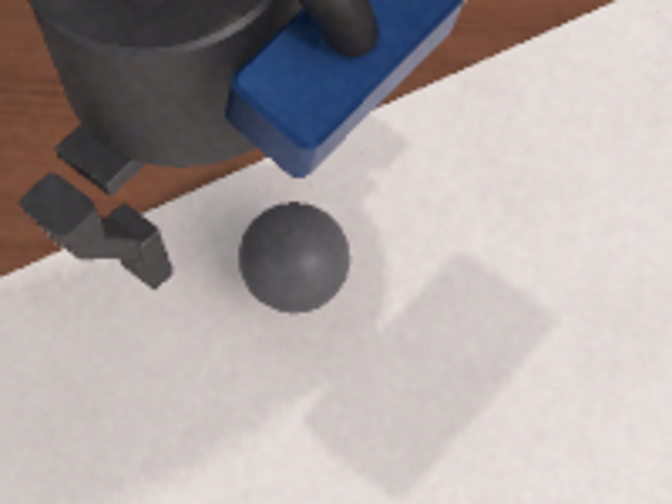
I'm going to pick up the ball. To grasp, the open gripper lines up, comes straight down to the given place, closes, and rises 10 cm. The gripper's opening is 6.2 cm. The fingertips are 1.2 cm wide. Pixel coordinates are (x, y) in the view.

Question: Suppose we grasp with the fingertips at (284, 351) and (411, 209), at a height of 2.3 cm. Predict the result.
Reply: A finger catches its edge, and pushes it aside.
